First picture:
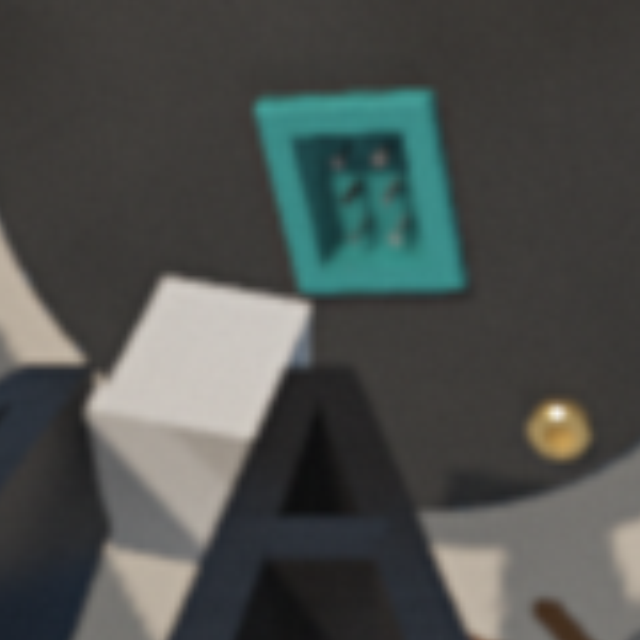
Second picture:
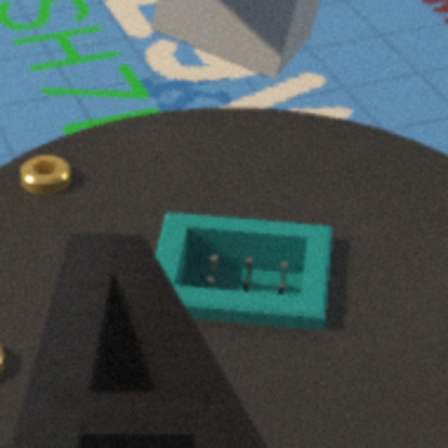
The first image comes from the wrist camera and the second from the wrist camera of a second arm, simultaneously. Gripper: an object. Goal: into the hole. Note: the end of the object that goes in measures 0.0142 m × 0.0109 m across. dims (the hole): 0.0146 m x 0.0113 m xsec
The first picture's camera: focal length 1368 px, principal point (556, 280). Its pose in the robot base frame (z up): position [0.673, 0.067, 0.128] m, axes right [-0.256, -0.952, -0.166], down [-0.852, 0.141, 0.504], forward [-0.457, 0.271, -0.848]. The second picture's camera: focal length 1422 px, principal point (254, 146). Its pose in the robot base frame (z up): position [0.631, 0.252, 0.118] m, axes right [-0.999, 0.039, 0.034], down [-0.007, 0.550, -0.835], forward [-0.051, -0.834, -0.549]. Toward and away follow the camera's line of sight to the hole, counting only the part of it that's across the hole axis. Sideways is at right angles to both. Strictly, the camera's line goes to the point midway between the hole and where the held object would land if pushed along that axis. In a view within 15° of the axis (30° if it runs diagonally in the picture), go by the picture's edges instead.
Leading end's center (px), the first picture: (242, 355)
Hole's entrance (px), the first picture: (360, 202)
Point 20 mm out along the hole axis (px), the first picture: (292, 309)
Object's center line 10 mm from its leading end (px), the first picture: (199, 452)
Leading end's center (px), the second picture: (231, 35)
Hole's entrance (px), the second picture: (242, 260)
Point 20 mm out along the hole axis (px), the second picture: (247, 116)
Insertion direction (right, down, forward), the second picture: [-0.03, 0.84, 0.55]
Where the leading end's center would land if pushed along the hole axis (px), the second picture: (224, 259)
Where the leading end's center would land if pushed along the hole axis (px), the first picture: (355, 183)

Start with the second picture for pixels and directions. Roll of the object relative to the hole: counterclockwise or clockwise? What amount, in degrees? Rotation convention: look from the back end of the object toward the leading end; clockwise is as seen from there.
16° clockwise

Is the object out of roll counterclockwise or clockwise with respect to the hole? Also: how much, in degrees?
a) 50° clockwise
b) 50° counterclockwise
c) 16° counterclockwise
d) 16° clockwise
d

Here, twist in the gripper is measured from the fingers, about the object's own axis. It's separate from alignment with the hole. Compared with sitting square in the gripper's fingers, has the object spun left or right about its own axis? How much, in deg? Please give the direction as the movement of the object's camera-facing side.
6° left

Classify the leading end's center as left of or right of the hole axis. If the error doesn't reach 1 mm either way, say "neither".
Left

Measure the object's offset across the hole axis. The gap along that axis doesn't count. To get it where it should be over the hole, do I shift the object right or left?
right

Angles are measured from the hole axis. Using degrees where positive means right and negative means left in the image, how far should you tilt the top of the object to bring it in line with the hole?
-11°

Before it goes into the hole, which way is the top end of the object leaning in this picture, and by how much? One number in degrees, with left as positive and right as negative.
-11°
